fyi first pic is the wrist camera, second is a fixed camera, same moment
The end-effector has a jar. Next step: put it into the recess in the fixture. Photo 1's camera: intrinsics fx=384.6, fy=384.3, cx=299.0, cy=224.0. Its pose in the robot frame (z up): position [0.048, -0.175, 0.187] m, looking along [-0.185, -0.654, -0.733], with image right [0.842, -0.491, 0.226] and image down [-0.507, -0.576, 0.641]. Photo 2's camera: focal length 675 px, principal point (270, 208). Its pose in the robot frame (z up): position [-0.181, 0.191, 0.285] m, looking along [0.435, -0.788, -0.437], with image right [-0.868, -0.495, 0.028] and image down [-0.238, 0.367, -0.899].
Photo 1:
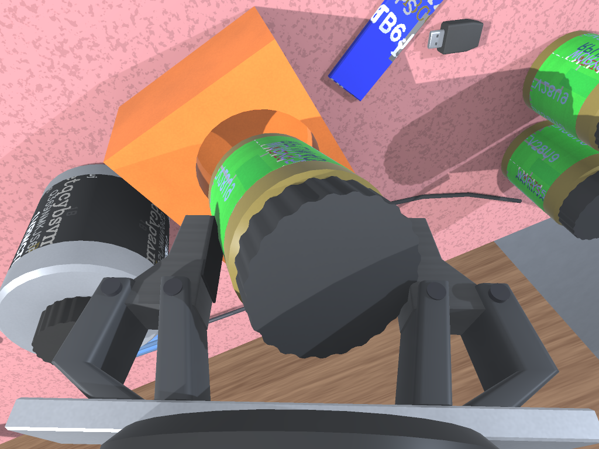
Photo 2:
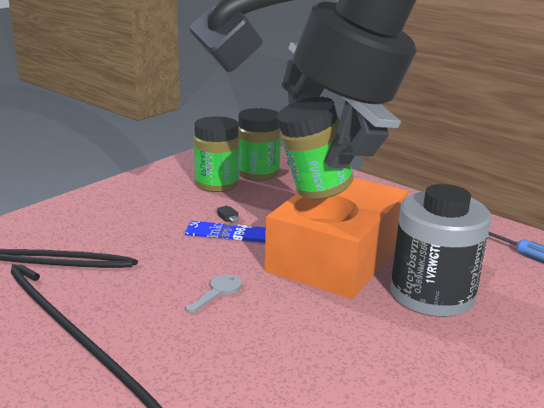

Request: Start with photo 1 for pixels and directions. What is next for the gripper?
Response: Tilt the jar's rear end 8° to the left and 16° away from the viewer, pivoting on its leading end. Then guide it straight in.
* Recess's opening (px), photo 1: (260, 168)
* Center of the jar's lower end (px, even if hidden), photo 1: (269, 193)
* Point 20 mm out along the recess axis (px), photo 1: (268, 196)
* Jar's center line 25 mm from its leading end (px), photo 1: (288, 217)
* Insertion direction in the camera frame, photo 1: [-0.23, -0.64, 0.73]
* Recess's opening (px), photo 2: (325, 207)
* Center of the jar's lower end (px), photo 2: (325, 185)
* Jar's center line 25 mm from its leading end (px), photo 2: (318, 157)
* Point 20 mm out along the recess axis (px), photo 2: (327, 185)
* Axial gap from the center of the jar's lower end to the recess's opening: 20.0 mm
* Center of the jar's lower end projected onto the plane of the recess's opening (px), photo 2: (323, 207)
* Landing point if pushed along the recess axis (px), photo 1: (261, 165)

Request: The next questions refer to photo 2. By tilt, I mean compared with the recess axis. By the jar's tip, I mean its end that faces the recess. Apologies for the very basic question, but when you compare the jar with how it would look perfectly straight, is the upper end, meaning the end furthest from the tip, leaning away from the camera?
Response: No
